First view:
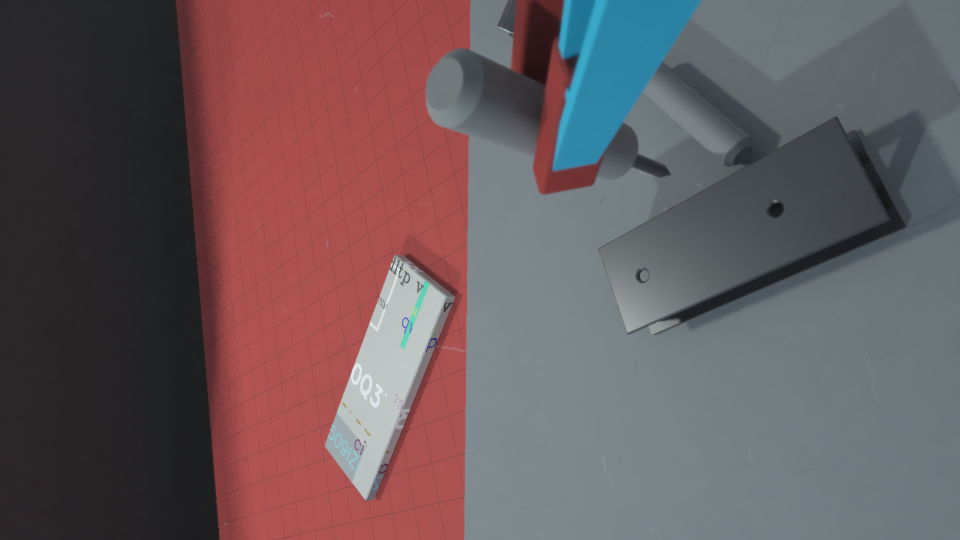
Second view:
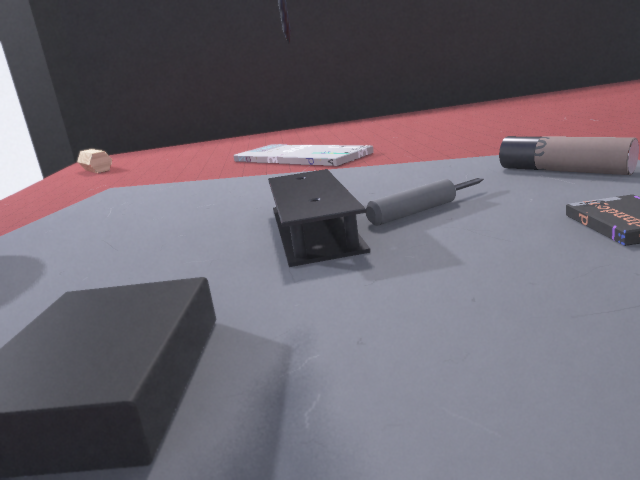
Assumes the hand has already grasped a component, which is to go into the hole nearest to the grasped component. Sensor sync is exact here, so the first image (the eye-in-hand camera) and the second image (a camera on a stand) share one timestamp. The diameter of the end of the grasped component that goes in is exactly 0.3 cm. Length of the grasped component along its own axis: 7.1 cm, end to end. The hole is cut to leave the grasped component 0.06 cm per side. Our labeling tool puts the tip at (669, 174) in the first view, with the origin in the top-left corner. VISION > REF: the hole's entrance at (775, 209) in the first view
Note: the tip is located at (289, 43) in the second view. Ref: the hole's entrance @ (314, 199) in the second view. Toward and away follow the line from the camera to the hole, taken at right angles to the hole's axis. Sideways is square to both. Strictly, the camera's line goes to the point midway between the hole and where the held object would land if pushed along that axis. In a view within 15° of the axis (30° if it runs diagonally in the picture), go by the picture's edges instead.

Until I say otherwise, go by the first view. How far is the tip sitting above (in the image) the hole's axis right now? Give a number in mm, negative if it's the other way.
-1.1

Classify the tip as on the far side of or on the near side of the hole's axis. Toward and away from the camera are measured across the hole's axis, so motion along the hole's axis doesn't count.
near side

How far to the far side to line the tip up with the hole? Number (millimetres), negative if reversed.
1.2

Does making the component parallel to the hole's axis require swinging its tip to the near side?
yes

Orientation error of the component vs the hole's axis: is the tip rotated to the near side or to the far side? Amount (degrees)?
far side, 3 degrees
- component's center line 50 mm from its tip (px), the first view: (534, 120)
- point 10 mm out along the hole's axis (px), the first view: (761, 203)
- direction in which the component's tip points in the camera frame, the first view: [0.66, 0.07, 0.75]
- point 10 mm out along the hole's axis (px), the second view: (311, 176)
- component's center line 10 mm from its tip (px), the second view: (284, 15)
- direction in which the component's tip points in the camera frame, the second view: [0.15, 0.92, 0.36]
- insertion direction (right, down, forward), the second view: [0.13, 0.94, 0.32]
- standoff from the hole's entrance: 61.8 mm
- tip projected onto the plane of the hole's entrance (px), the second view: (310, 200)
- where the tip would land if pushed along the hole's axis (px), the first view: (777, 213)
